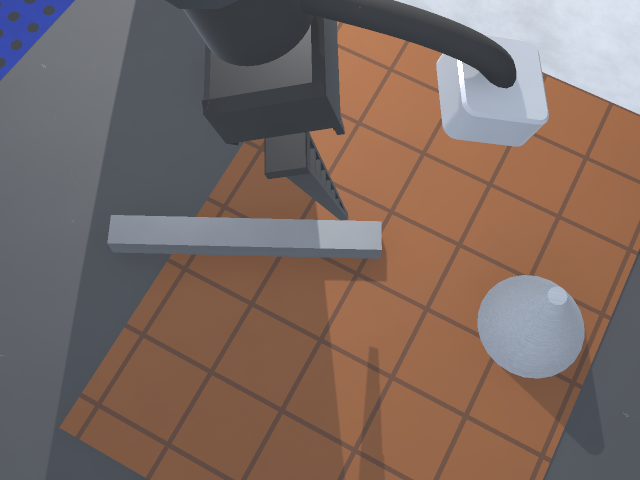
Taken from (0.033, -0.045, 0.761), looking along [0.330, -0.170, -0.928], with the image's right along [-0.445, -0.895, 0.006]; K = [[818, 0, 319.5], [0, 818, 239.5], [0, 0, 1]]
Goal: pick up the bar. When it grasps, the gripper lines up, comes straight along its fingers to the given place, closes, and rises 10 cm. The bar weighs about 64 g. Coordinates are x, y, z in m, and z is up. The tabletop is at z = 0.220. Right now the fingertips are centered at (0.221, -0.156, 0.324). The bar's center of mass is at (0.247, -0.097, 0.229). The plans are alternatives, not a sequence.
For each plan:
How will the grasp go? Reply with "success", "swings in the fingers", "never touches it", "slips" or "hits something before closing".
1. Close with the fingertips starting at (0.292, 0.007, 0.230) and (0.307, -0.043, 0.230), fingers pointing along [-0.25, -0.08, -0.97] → slips
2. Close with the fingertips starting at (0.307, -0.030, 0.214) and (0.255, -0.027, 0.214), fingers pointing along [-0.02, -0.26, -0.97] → hits something before closing
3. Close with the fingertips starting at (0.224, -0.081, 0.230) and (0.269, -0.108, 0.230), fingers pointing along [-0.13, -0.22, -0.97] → success
